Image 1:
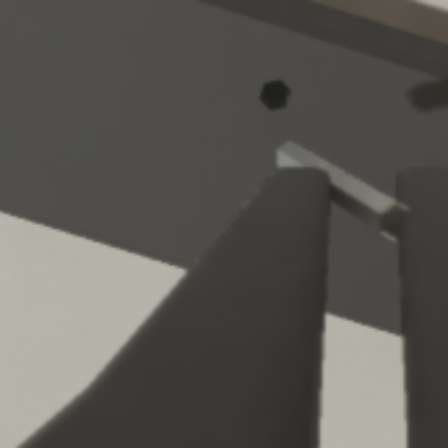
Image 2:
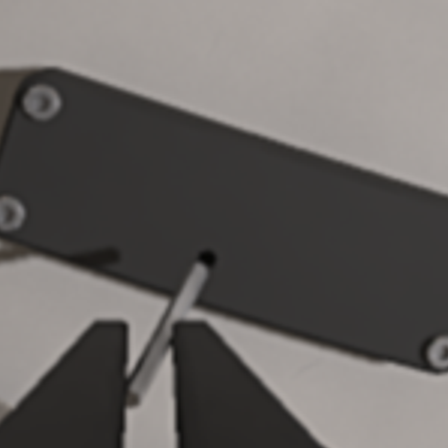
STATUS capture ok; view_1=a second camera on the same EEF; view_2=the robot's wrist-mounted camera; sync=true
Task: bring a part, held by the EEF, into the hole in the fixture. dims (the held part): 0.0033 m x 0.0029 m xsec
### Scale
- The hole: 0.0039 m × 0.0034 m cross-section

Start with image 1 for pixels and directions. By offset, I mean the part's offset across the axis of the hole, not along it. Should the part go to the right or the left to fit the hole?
It should go to the left.
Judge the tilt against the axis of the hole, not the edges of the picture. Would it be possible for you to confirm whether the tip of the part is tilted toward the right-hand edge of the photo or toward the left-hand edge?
It is tilted toward the left-hand edge.
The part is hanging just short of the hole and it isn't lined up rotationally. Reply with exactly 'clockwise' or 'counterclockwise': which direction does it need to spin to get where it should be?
clockwise
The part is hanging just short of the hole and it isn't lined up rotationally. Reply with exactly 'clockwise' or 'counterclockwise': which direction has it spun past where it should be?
counterclockwise
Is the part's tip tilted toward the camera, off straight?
No.
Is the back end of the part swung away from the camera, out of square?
No
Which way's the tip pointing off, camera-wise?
Away from the camera.
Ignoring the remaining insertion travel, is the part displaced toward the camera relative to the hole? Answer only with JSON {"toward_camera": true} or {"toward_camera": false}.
{"toward_camera": false}
